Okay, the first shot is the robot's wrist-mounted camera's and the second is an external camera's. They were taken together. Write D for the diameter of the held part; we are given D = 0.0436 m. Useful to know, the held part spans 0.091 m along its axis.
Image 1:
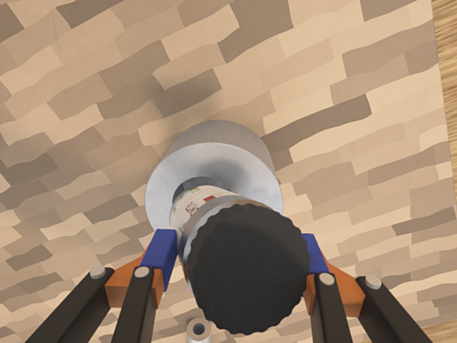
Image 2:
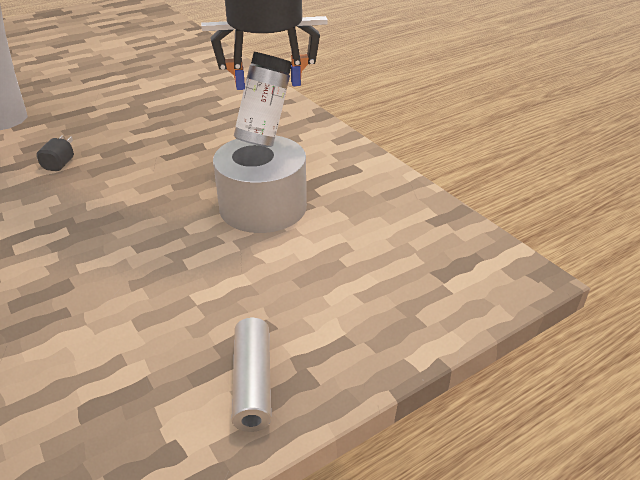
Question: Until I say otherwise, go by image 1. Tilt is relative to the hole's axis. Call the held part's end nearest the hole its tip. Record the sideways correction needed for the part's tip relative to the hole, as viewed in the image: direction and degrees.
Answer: Right, 13°
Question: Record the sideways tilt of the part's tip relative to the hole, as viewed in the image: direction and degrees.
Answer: Left, 13°
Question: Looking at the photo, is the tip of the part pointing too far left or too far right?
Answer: It's pointing too far left.
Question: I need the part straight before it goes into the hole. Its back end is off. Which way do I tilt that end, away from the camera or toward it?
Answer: Away from the camera.
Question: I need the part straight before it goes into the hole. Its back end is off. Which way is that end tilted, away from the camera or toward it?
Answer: Toward the camera.
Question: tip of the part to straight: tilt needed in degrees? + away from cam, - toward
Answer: -26°
